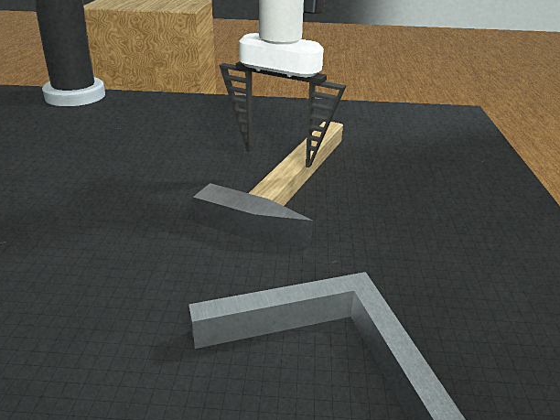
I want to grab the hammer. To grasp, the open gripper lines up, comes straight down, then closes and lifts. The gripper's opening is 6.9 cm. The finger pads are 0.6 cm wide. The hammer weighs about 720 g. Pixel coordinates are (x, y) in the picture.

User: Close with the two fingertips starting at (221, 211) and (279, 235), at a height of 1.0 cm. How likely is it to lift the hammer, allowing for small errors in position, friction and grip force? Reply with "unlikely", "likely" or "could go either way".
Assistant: unlikely
